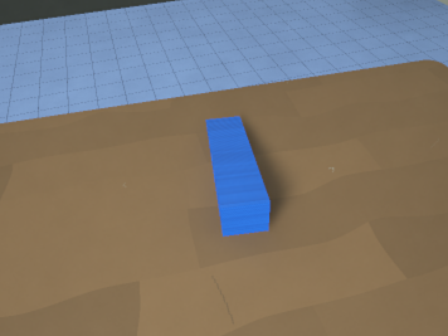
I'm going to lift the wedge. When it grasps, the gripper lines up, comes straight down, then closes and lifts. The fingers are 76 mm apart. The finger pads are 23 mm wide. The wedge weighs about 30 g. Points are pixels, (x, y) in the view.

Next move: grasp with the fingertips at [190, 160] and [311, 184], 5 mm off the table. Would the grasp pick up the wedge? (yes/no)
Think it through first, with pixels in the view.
Way in: clear.
The fingers overlap it by 13 mm from their tips.
Width at the pads: 32 mm
Once gripped, the pads press on it head-on.
Weight: about 30 g
Center of mass: [235, 174], 7 mm horizontally from the middle of where it's gripped
The pads can hold that.
Answer: yes
